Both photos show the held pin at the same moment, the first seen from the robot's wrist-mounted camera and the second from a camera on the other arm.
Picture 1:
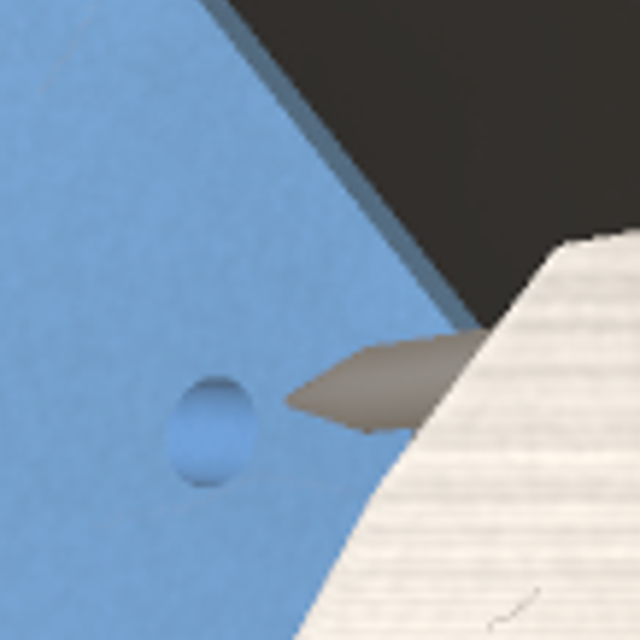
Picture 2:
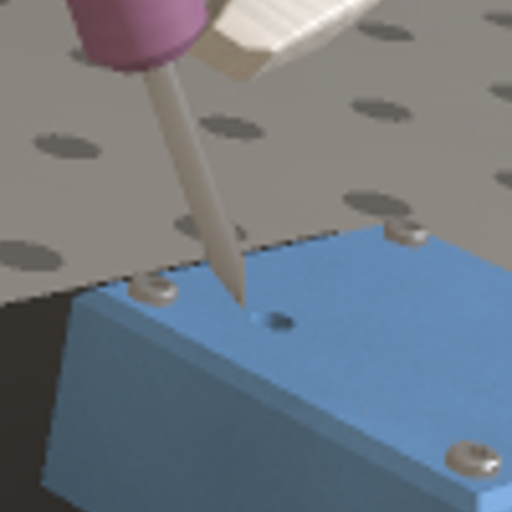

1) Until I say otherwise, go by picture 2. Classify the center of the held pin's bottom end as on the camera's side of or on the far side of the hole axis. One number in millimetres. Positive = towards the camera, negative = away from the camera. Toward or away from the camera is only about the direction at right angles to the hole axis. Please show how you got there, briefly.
Picture 2: tip at [243, 307], hole at [273, 320]
Picture 1: tip at [289, 400], hole at [212, 432]
Let g be the gap along the axis, d the offset away from picture 2's camera, and s the offset to the right in picture 2
s ≈ -3.2 mm
In picture 2 it looks 0.7 mm out along the axis: 0.93 g + 0.37 d = 0.7
In picture 1 it looks -1.5 mm across the axis (down is positive): 1.0 d - 0.04 s = -1.5
Solving: g = 1.4 mm, d = -1.6 mm
Answer: 1.6
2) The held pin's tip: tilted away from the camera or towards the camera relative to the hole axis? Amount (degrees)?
8° away
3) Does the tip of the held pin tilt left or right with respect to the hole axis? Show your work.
Tip at [243, 307]
30 mm back along its center line: [149, 40]
If it were straight, that would be at [297, 21]
The difference has a component of 141.6 px left
At about 10.44 px/mm, that's 141.6 / 10.44 = 13.6 mm
Its back end leans asin(13.6 / 30) = 27° that way, so its tip points right
Answer: Right
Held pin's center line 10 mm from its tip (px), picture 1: [442, 379]
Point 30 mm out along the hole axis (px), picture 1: [421, 443]
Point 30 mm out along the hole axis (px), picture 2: [328, 37]
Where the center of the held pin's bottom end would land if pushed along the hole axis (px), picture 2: [241, 320]
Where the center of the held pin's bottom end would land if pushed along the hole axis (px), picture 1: [280, 400]
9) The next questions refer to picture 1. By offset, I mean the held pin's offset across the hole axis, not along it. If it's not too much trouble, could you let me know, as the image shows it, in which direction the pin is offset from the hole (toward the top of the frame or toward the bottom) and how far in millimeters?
Toward the top of the frame, 1.4 mm
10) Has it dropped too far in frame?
No
